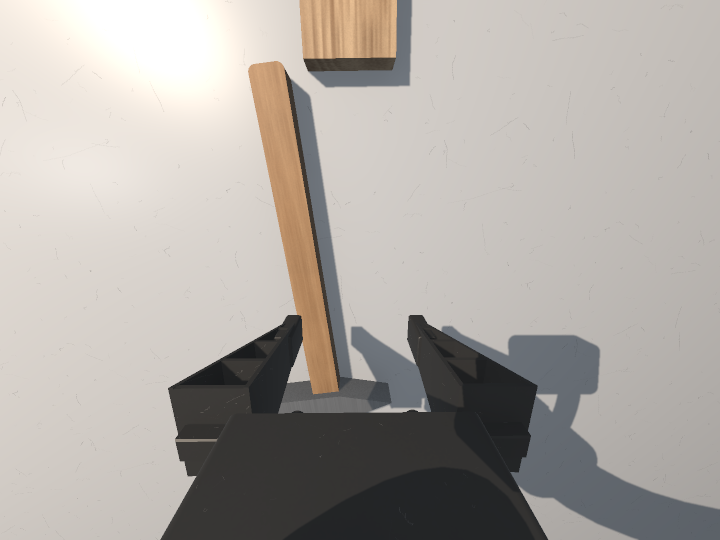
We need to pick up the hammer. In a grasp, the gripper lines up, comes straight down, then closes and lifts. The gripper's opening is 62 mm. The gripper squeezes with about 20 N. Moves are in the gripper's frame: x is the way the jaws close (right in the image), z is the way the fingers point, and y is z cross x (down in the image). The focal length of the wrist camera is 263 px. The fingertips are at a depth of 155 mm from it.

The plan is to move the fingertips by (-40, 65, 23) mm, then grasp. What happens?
The fingers miss it, and close on air.

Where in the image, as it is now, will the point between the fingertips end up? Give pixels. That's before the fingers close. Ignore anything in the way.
(301, 393)

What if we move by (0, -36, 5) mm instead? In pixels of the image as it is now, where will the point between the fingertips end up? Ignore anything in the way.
(355, 266)

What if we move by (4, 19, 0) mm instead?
(361, 355)
